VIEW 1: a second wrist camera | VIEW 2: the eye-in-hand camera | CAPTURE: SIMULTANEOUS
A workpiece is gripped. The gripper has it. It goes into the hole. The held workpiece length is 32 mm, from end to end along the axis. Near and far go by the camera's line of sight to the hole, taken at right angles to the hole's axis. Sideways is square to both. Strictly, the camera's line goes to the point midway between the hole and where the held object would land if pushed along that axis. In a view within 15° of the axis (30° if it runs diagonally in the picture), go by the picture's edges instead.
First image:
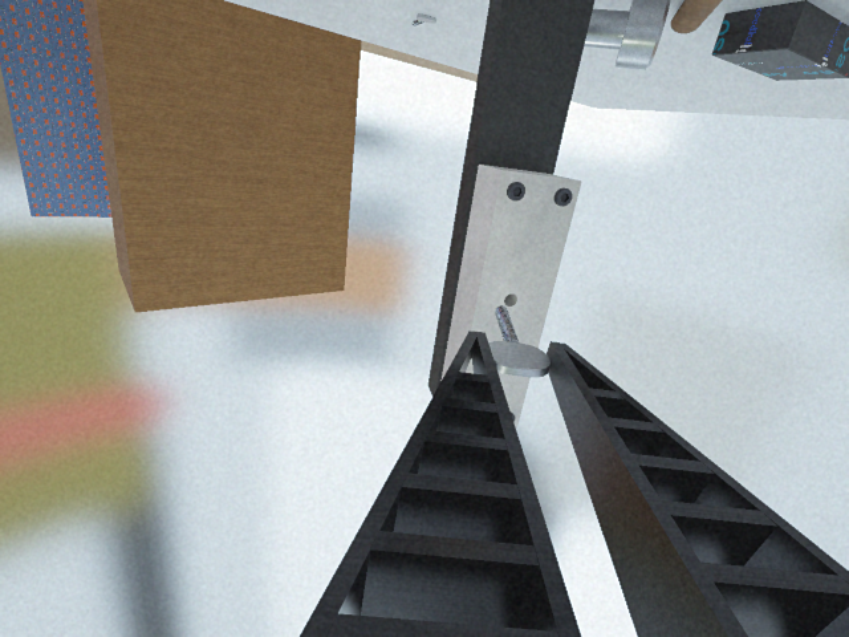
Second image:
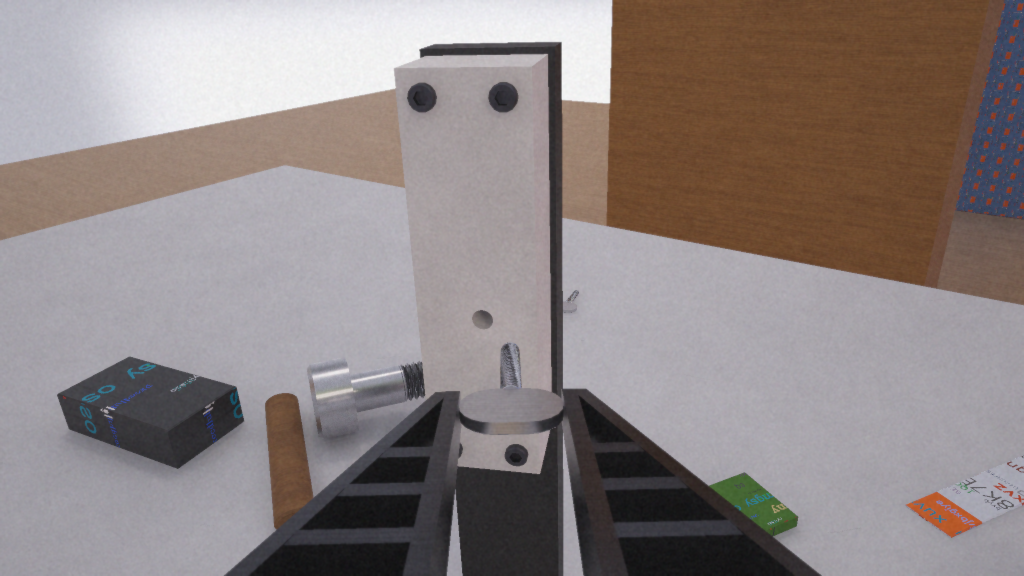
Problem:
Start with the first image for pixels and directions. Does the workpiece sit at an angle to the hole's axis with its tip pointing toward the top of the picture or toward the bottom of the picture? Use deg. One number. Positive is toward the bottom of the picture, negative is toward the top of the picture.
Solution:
-12
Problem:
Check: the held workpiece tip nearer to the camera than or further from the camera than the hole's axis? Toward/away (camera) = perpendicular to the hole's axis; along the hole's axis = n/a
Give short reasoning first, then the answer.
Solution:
The first image: tip at [501, 310], hole at [510, 300]
The second image: tip at [510, 350], hole at [482, 319]
Let g be the gap along the axis, d the offset away from the first image's camera, and s the offset downward in the first image
s ≈ 4.6 mm
In the first image it looks 0.1 mm out along the axis: 0.53 g + 0.85 d - 0.02 s = 0.1
In the second image it looks 7.8 mm across the axis (right is positive): -0.98 d + 0.19 s = 7.8
Solving: g = 11.7 mm, d = -7.1 mm
Final answer: Nearer
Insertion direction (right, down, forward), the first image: [-0.21, -0.40, 0.89]
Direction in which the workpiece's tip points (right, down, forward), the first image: [0.00, -0.48, 0.88]
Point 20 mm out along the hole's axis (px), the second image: [459, 365]
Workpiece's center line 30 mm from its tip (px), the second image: [511, 421]
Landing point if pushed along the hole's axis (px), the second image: [520, 324]
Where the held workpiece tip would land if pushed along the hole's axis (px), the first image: [488, 297]
